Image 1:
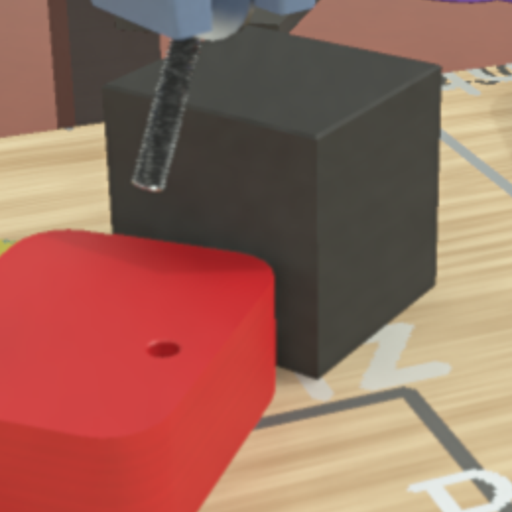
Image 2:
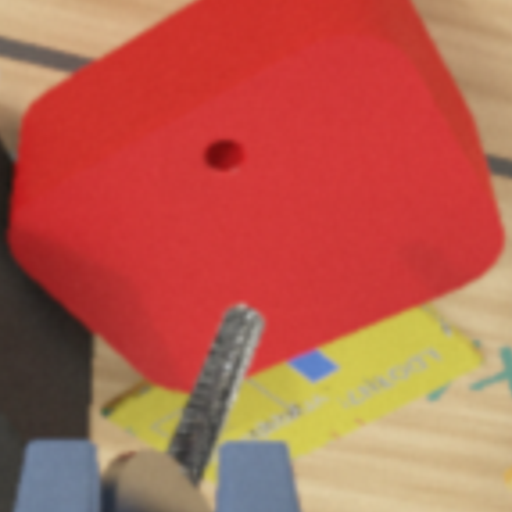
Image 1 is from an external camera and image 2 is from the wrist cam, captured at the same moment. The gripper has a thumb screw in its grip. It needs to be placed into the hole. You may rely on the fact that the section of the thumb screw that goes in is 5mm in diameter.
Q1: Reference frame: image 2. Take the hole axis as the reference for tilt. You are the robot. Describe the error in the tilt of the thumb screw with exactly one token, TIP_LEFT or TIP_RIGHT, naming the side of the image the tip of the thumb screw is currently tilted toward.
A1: TIP_RIGHT
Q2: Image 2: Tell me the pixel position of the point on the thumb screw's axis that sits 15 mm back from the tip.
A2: (205,415)
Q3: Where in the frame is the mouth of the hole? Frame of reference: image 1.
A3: (163,348)
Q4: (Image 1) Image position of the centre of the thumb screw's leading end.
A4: (147,185)
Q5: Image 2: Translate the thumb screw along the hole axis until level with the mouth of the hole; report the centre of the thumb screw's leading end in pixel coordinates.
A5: (234,156)
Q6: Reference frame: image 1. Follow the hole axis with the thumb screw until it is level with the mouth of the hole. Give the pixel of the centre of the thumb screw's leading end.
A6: (157,351)
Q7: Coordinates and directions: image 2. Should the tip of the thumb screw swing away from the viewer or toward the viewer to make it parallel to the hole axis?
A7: Toward
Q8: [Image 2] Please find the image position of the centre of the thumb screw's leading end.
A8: (245,319)
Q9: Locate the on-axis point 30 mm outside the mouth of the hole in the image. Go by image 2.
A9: (234,328)
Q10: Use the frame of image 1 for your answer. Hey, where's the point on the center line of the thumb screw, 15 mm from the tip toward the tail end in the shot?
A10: (172,90)
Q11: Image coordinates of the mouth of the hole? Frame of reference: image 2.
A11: (224,157)
